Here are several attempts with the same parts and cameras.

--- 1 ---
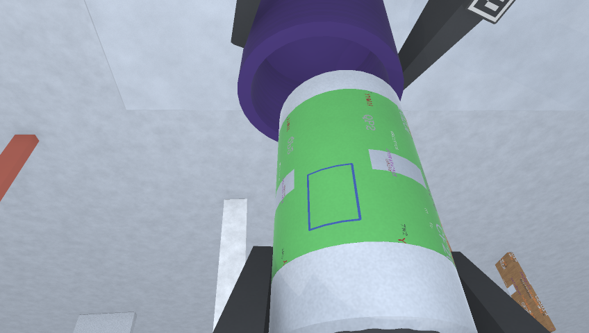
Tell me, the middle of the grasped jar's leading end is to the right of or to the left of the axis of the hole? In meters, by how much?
0.0085 m right
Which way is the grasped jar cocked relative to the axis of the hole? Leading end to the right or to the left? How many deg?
1° left
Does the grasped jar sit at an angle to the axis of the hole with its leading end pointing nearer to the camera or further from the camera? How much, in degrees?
6° further
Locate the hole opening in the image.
(319, 97)

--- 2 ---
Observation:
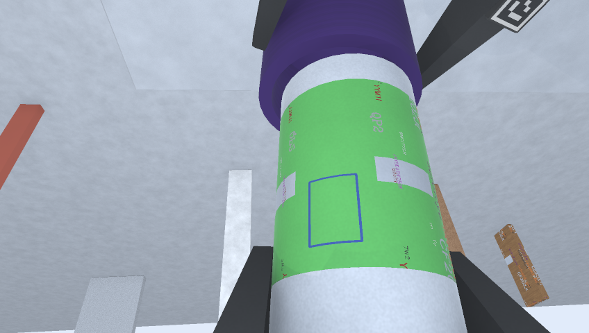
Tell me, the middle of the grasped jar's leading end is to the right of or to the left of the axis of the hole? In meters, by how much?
0.0031 m right
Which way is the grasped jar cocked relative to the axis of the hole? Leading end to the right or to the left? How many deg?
0°
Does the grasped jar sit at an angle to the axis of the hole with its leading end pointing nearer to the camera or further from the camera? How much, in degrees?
1° further
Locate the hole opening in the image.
(338, 101)

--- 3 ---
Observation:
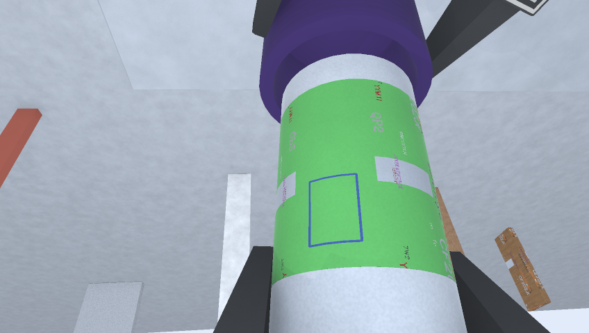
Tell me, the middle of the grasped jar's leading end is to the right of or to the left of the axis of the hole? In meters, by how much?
0.0006 m right
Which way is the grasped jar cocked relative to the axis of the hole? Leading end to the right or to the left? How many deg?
0°
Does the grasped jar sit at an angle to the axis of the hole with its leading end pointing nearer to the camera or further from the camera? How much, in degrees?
0°
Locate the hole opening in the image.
(343, 91)
